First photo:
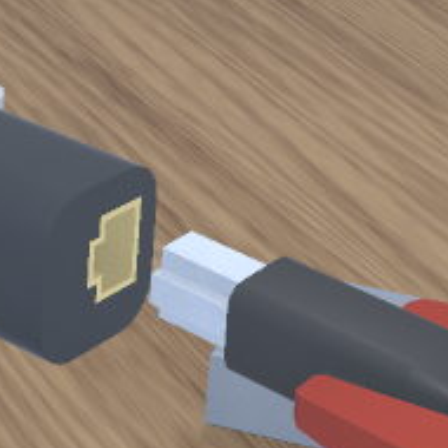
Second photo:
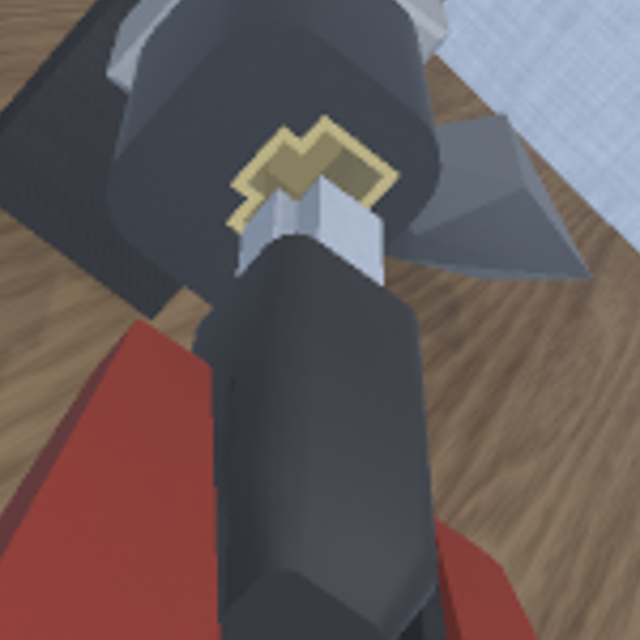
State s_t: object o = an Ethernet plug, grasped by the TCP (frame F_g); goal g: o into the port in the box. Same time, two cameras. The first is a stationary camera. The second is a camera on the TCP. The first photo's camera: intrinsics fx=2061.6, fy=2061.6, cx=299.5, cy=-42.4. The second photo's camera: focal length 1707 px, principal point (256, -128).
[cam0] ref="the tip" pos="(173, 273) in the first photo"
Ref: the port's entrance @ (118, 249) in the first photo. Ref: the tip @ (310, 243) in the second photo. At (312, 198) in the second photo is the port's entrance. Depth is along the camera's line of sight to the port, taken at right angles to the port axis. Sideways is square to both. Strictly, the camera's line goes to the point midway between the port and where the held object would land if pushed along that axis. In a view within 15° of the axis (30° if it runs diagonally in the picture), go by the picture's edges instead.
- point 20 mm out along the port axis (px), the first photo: (225, 295)
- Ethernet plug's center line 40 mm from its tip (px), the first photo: (400, 379)
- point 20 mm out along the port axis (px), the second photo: (314, 306)
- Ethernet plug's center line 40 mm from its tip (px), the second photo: (296, 532)
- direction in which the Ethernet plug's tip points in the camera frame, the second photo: [0.05, -0.26, 0.96]
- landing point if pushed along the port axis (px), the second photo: (309, 187)
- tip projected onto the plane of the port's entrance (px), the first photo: (114, 247)
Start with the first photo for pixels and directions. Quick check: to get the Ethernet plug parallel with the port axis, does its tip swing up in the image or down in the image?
down
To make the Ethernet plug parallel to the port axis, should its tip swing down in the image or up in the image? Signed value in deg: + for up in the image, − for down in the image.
-2
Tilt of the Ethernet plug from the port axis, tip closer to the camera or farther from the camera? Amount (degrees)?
0 deg
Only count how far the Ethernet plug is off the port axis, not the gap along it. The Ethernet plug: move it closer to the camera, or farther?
Farther
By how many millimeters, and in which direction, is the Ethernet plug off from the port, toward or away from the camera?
1 mm toward the camera
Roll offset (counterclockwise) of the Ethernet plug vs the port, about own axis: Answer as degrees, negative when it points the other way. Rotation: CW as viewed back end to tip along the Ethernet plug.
2
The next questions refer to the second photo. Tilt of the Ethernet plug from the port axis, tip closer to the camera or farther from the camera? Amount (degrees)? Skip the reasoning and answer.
0 deg
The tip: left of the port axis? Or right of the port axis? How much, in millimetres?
0 mm
